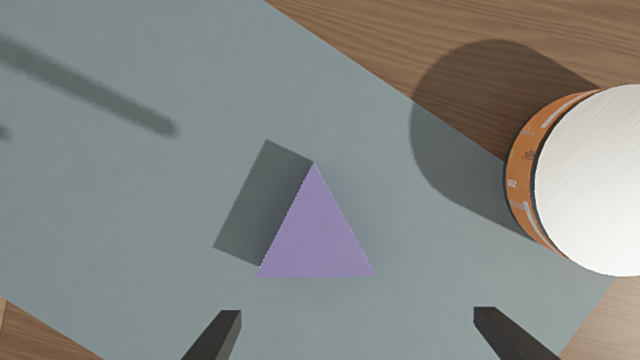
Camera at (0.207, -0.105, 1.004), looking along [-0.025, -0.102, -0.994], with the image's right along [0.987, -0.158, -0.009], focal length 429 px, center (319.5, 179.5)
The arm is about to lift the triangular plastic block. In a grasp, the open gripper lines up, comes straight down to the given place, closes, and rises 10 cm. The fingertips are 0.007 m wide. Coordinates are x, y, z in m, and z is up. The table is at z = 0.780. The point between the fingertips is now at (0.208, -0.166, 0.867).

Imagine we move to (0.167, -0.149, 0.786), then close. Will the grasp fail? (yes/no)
yes

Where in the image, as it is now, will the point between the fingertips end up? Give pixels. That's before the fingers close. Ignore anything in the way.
(261, 232)
